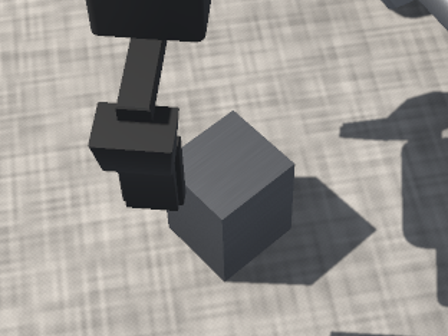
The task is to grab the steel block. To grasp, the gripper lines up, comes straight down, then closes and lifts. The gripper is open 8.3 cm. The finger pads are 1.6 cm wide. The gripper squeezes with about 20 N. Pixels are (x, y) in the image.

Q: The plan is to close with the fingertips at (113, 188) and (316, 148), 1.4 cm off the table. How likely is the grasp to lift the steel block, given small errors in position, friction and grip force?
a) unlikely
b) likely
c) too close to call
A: a
